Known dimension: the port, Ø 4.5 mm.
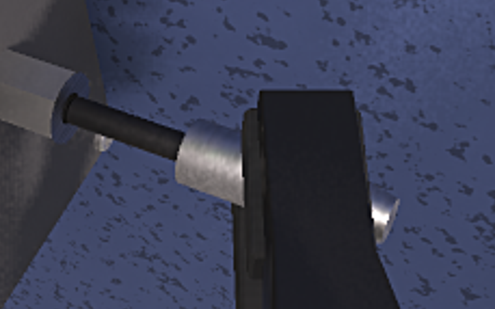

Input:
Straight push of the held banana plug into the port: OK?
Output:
Yes. It's lined up and straight, so guide it straight in.

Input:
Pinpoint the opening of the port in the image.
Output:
(70, 108)

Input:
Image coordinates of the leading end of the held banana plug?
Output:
(71, 108)

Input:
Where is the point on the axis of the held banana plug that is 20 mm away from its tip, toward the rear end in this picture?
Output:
(204, 155)

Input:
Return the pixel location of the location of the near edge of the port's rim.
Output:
(63, 106)

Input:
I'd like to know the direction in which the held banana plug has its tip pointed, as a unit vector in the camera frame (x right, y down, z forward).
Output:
[-0.89, -0.33, 0.33]

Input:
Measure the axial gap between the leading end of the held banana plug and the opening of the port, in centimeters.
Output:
0.02

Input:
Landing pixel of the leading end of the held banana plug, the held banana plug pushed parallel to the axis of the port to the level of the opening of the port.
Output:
(70, 108)

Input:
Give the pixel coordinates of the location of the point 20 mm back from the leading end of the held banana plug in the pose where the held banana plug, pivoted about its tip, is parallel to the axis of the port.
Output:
(204, 155)

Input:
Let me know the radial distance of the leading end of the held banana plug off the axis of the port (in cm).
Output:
0.00
